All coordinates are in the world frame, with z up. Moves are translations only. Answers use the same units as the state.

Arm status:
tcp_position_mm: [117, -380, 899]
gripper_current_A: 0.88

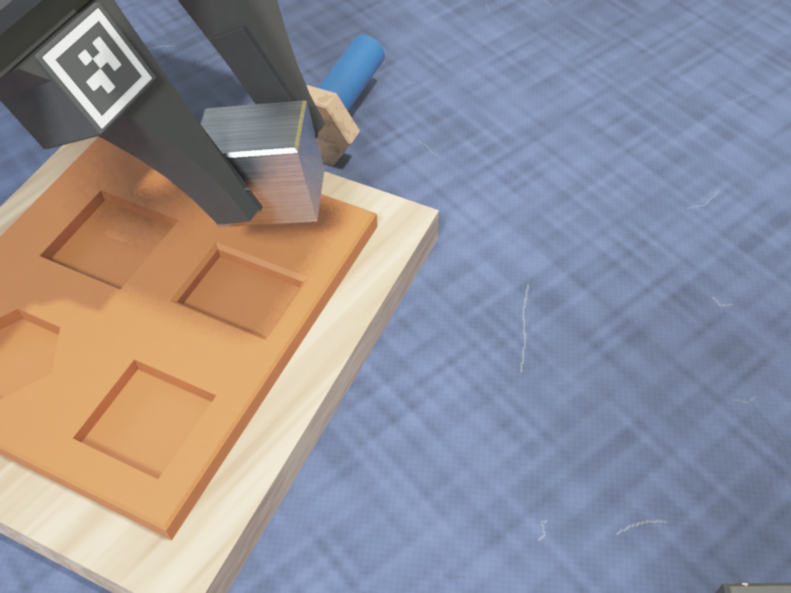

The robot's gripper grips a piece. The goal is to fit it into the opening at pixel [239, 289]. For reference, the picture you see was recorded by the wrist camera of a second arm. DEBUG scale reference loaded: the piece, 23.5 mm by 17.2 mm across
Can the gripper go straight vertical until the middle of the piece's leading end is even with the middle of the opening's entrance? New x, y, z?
[117, -380, 885]
